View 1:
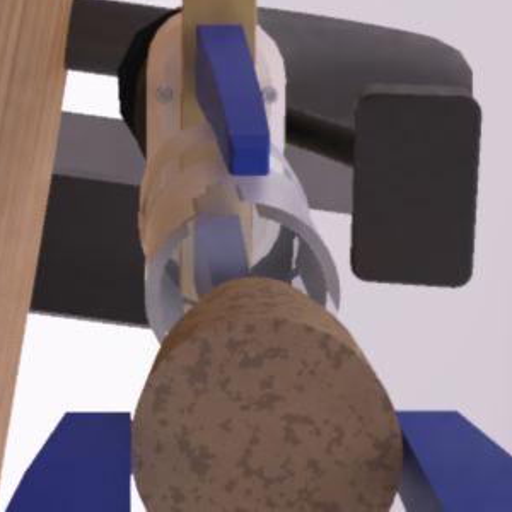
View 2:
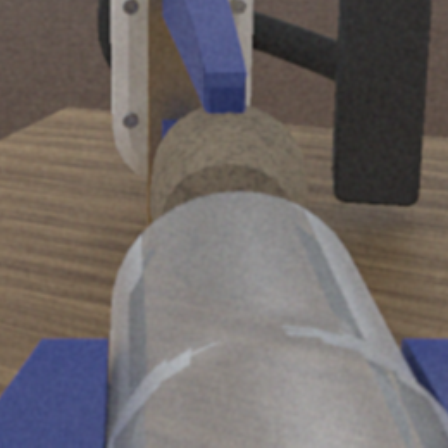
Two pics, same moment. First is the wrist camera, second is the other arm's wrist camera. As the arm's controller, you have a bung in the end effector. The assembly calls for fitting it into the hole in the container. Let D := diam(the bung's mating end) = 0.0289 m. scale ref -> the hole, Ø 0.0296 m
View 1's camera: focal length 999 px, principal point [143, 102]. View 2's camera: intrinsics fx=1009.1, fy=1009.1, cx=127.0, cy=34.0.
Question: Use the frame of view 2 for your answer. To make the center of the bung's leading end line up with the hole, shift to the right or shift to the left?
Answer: left
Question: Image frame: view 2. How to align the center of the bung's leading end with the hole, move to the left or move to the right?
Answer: left
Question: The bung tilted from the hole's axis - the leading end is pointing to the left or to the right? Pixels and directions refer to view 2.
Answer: left
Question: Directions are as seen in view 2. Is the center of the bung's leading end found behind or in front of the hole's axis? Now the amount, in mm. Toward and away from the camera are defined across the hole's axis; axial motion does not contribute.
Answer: behind, 1.1 mm
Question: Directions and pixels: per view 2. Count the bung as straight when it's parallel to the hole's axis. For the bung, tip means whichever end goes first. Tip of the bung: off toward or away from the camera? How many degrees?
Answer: Toward, 6°
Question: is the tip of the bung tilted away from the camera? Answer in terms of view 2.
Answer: no
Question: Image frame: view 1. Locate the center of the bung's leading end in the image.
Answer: [255, 355]
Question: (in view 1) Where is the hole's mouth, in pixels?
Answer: [242, 297]
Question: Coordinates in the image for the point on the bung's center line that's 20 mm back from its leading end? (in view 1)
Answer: [260, 405]
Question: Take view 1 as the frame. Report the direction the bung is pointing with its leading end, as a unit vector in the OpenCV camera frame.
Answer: [0.08, -0.07, 0.99]
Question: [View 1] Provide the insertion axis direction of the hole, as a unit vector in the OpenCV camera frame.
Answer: [0.01, -0.16, 0.99]
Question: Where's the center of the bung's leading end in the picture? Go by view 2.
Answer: [229, 232]
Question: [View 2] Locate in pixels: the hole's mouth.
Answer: [236, 310]
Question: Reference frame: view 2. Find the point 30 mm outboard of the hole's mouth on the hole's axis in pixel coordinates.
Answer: [217, 226]
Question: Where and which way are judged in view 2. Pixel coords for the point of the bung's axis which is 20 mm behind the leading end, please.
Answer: [228, 198]
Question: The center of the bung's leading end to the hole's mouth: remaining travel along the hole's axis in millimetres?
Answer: 29.1 mm
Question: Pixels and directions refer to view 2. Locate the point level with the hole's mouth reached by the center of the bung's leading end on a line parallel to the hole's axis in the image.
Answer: [249, 314]
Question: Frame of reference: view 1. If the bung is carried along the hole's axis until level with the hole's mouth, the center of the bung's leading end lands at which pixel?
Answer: [239, 286]
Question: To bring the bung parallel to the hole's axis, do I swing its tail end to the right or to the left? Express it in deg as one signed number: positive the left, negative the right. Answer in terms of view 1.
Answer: -3
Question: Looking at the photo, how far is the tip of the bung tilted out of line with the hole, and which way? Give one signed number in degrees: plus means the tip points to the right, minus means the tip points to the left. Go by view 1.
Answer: 3°
